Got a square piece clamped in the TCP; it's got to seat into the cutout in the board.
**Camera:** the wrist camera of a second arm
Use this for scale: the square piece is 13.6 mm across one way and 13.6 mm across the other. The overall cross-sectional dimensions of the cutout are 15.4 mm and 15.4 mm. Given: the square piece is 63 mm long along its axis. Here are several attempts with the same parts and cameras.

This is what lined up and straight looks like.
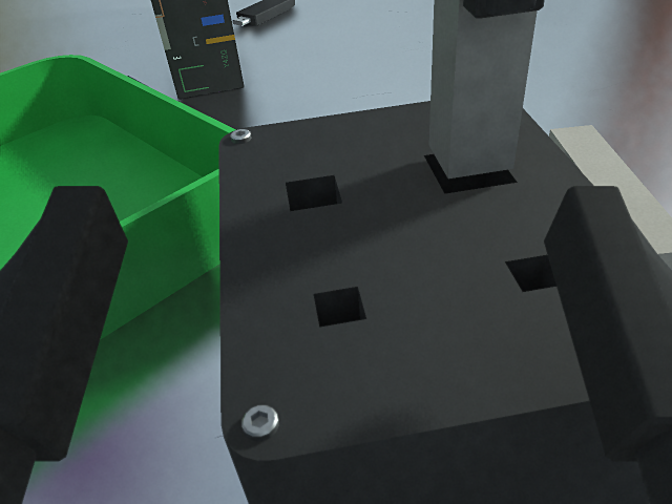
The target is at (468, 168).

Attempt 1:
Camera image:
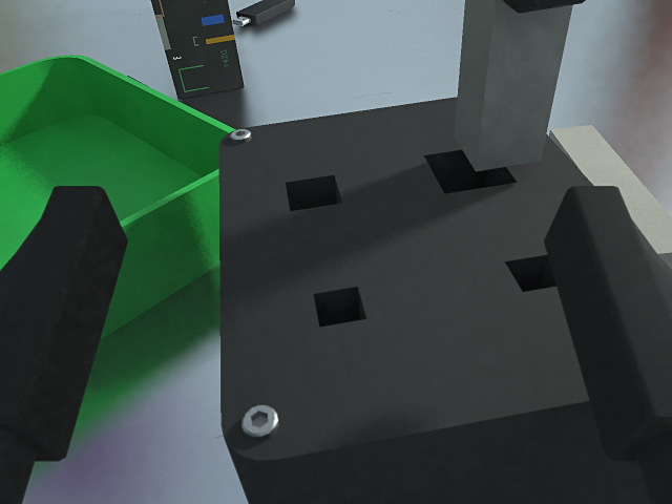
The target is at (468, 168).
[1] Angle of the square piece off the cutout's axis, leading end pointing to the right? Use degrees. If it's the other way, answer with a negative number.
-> -1

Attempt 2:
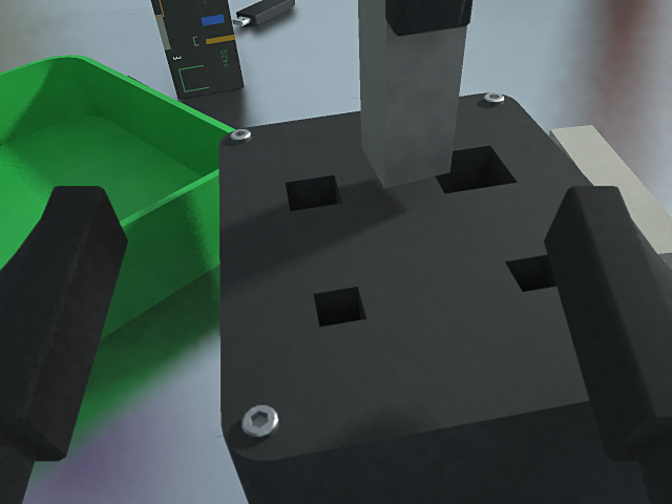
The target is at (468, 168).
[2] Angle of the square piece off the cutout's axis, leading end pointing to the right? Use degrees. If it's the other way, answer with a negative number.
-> -2

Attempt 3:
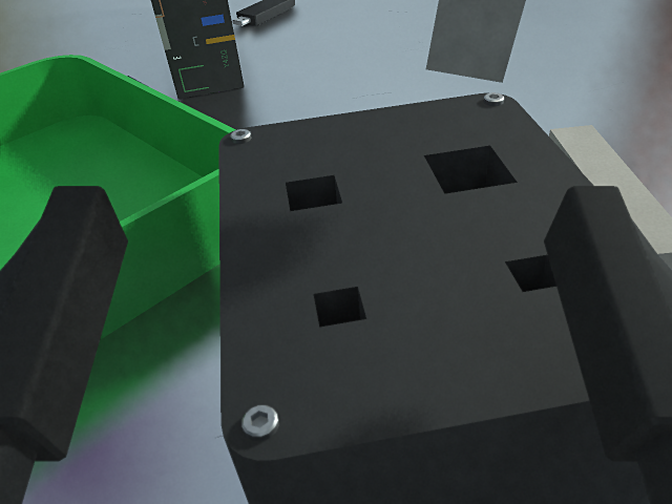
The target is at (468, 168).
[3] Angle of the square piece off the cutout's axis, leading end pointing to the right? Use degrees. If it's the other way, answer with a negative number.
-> -9

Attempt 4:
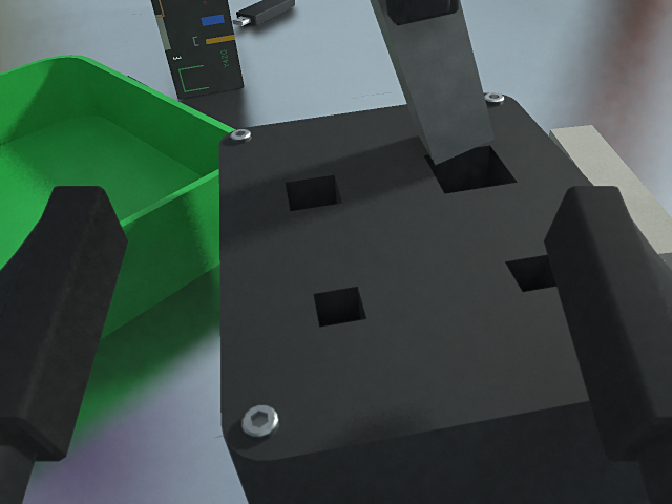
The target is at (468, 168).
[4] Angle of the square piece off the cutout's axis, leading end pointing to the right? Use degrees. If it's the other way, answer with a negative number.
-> 17

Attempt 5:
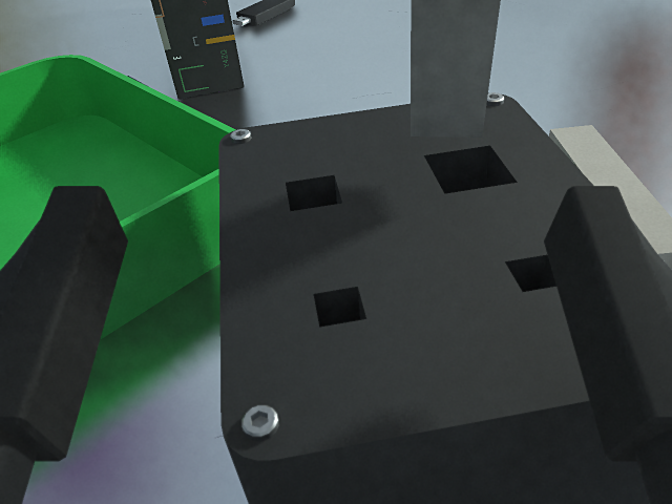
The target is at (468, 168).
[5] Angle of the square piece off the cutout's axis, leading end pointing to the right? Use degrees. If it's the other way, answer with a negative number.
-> -1

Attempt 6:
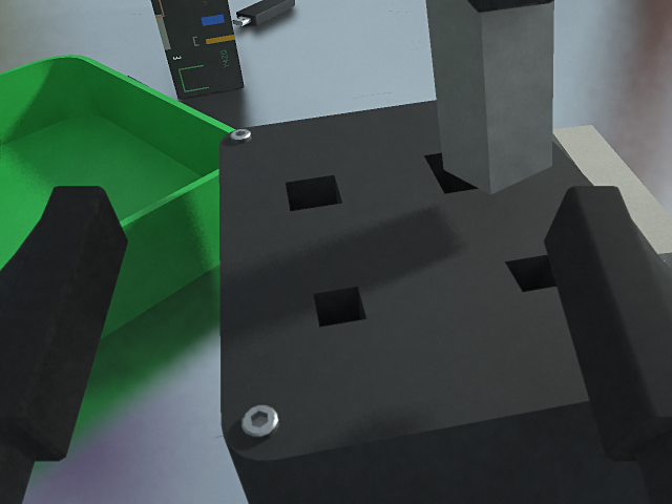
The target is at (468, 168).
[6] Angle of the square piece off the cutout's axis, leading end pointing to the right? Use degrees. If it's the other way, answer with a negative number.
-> 8

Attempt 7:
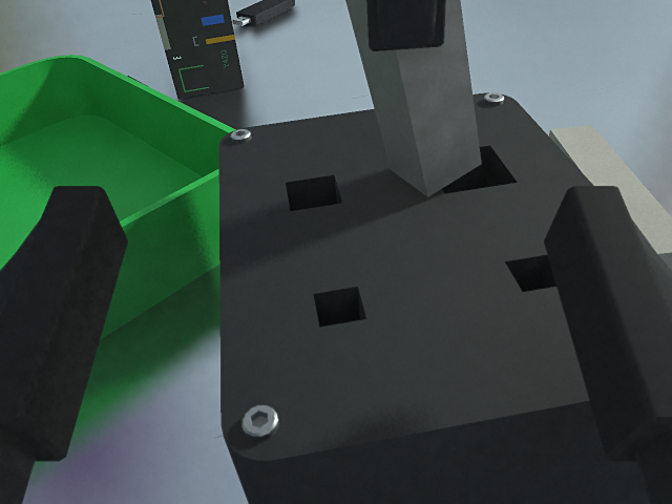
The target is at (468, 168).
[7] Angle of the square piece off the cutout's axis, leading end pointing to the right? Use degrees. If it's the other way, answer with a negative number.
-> 11
